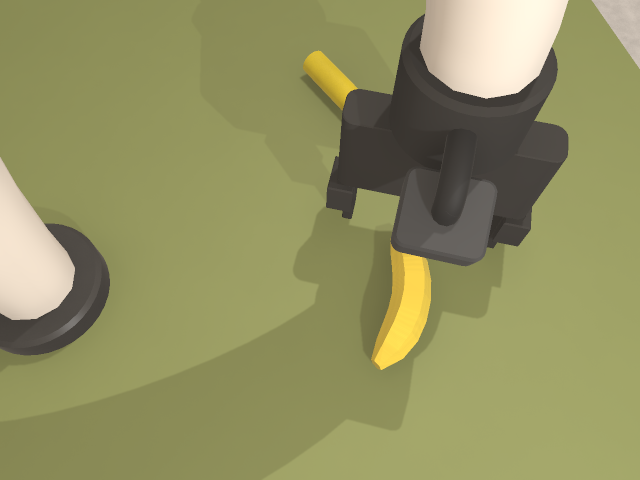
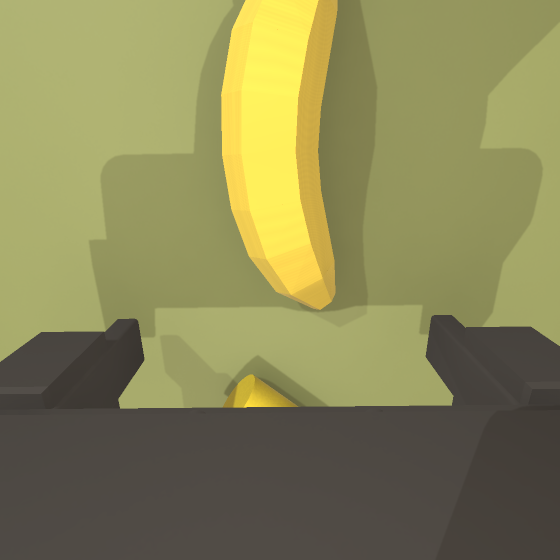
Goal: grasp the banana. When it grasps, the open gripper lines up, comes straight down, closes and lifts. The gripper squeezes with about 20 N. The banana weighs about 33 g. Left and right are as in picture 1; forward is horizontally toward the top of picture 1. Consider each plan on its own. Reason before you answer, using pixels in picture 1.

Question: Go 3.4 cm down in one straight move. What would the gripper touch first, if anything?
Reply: Path of the gripper's tip: (418, 223) to (410, 244)
Height above the table: 1.0 cm to -2.4 cm
After 1.0 cm, a finger hits the table at (350, 225).
Answer: The table

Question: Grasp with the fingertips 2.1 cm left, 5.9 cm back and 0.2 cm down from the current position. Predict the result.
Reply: Open fingertips: (325, 285) and (464, 315)
Their height above the table: 0.8 cm
Way in: clear.
The fingers overlap it by 1.5 cm from their tips.
Width at the pads: 2.6 cm
Once gripped, the pads press on it head-on.
Weight: about 33 g
Center of mass: (405, 296), 0.4 cm horizontally from the middle of where it's gripped
The pads can hold that.
Answer: It's held firmly, and lifts cleanly.
